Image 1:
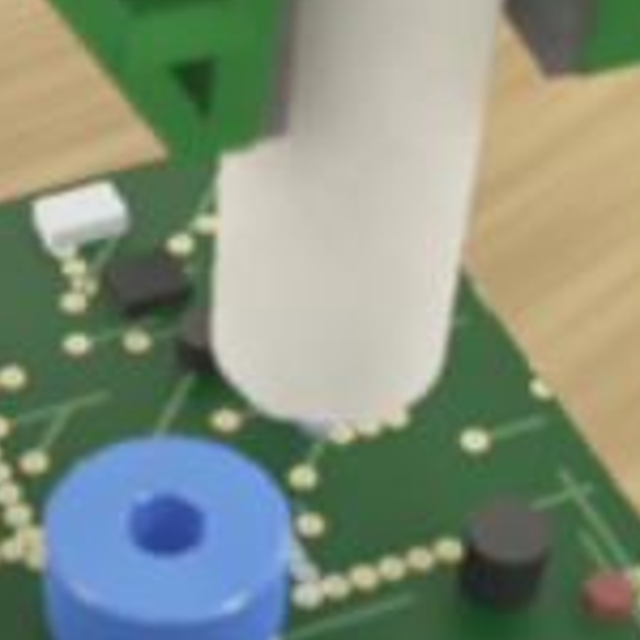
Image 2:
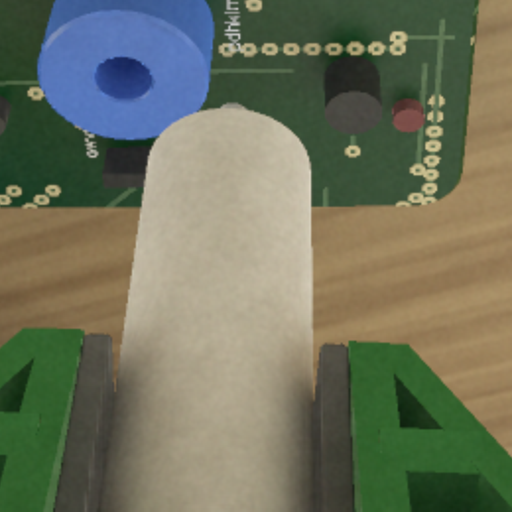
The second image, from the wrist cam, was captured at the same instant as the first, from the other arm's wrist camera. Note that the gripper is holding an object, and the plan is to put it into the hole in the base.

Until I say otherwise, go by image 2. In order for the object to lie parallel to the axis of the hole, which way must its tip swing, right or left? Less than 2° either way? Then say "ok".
ok

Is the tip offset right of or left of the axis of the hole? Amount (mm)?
Right, 11.0 mm

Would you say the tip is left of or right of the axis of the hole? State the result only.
Right

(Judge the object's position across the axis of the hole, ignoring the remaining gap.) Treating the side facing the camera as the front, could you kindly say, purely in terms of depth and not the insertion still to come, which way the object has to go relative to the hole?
Toward the back

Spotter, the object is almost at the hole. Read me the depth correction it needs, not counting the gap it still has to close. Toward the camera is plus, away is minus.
-2.0 mm

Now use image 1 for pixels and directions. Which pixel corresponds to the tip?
(318, 420)

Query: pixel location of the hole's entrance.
(166, 523)

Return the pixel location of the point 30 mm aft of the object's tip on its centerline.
(360, 33)

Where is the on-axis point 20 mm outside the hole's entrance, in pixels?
(172, 300)

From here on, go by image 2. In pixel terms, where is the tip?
(232, 114)

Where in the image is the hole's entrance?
(123, 80)

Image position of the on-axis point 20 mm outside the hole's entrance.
(94, 236)

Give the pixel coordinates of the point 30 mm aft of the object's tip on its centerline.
(214, 393)

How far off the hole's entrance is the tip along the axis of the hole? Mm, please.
5.3 mm

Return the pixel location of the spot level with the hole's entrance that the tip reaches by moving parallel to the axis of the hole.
(235, 77)

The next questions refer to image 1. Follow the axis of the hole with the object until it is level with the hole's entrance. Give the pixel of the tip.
(312, 475)
